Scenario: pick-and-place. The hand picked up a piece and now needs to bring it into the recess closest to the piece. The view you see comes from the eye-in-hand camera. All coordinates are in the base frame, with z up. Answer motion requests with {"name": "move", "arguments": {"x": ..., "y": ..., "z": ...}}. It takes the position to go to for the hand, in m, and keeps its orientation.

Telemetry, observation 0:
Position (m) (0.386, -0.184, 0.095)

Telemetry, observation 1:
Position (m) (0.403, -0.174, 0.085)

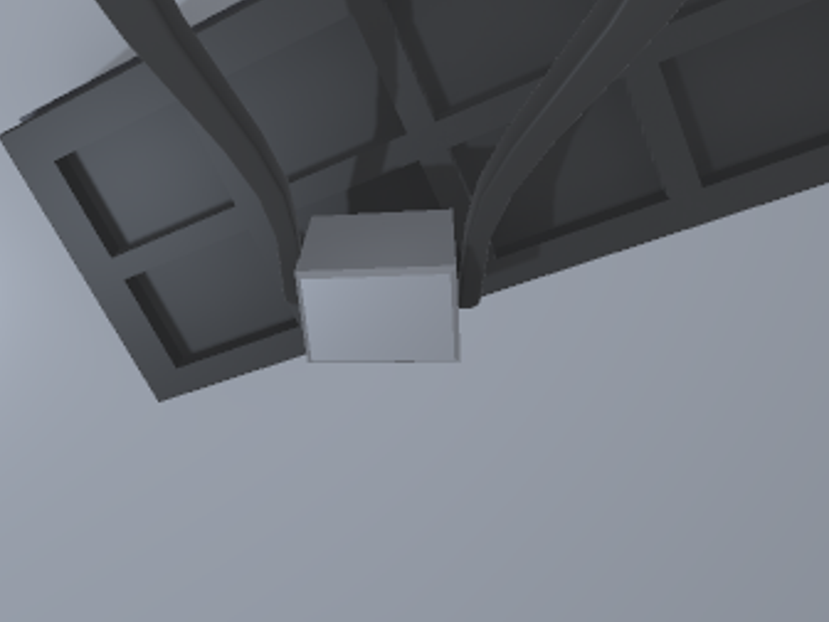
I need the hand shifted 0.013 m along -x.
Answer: {"name": "move", "arguments": {"x": 0.390, "y": -0.174, "z": 0.085}}
